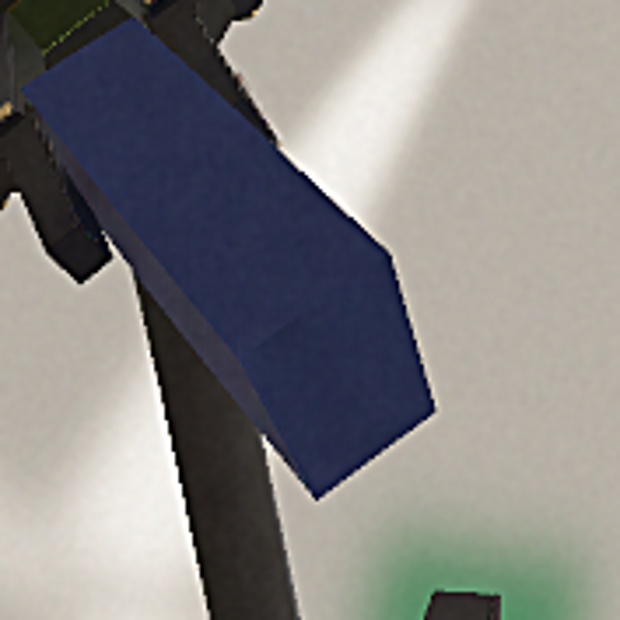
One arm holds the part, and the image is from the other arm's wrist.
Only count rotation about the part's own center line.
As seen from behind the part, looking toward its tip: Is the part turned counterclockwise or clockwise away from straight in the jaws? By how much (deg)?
counterclockwise, 11°
